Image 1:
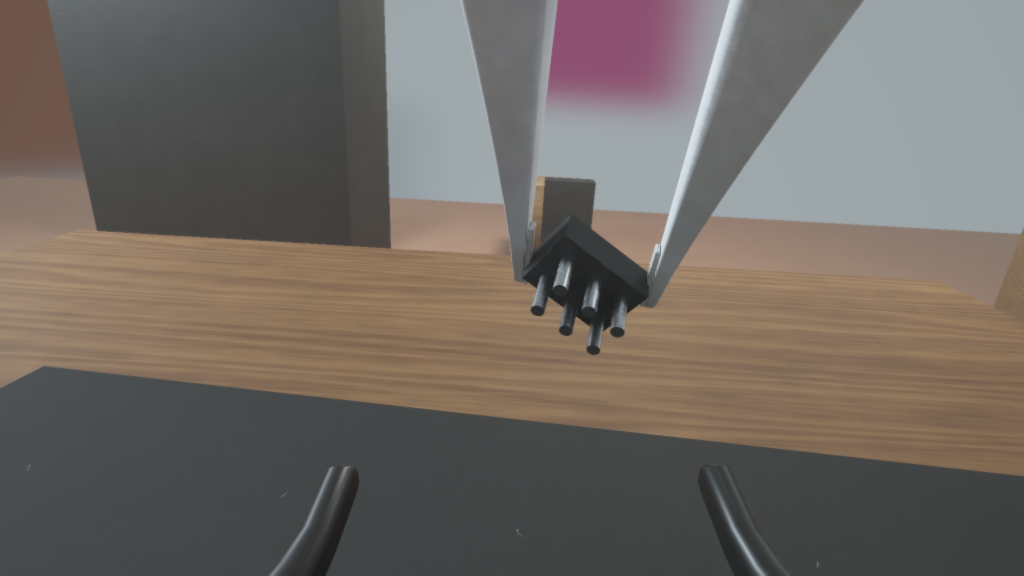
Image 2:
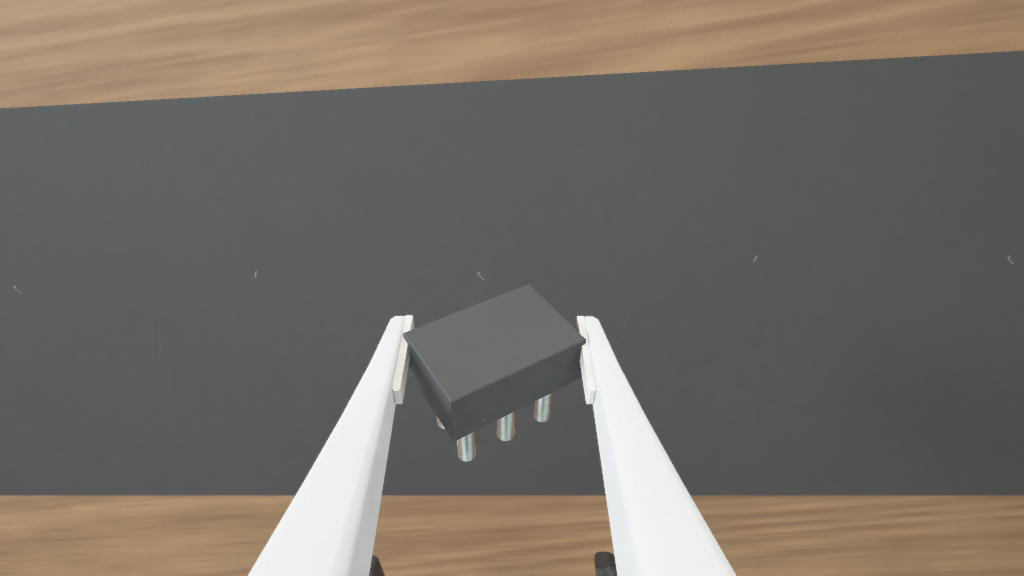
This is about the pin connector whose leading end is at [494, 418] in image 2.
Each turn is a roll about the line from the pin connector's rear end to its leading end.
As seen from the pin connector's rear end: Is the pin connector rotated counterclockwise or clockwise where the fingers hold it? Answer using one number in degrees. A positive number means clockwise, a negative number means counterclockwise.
-31.4

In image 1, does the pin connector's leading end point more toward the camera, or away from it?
toward

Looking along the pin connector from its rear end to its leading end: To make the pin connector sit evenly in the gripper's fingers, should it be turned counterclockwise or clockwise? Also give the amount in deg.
clockwise, 31.4°

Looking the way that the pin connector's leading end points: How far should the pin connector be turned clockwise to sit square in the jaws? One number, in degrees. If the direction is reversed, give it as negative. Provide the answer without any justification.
31.4
